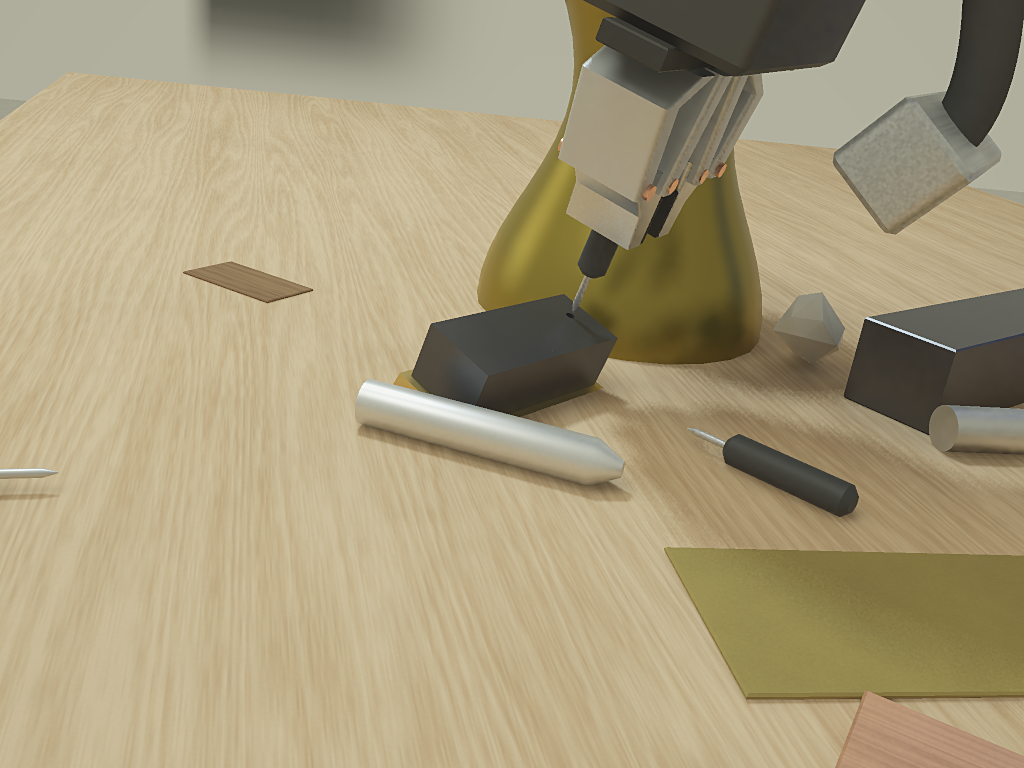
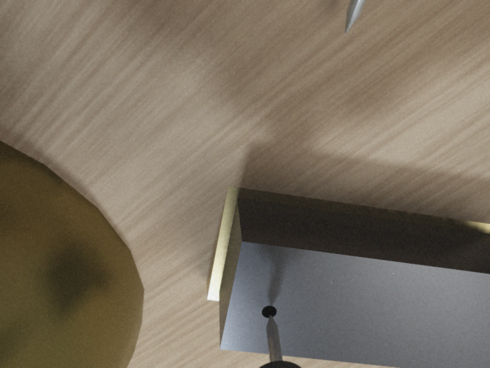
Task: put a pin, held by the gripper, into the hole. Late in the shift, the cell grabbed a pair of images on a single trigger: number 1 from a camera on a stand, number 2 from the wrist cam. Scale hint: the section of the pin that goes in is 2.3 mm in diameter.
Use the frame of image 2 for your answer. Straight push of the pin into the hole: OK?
Yes. It's lined up and straight, so push it straight in.
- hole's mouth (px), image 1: (570, 315)
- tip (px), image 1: (572, 312)
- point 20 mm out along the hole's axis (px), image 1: (594, 264)
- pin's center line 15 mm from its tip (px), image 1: (589, 272)
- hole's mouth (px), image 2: (269, 311)
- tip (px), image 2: (270, 315)
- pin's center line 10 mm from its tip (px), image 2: (275, 353)
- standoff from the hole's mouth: 1 mm
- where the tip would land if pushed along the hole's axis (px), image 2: (269, 311)
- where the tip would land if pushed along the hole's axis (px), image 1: (570, 316)
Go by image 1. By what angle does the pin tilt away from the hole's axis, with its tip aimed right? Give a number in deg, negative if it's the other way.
1
